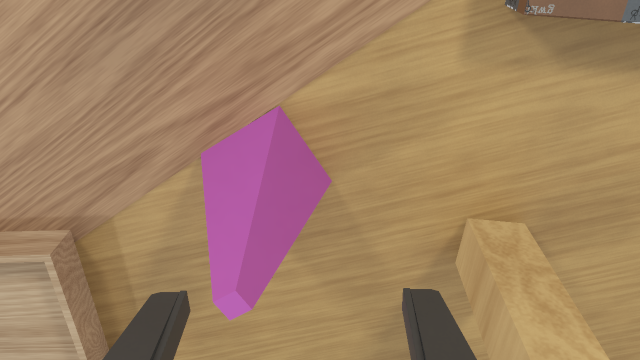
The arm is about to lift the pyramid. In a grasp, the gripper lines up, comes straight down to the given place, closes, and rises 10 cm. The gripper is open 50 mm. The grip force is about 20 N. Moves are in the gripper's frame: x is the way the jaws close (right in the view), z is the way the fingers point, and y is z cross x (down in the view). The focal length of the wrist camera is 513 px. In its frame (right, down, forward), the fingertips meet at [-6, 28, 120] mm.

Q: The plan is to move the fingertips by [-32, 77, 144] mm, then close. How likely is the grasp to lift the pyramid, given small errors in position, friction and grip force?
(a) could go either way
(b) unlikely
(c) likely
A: b
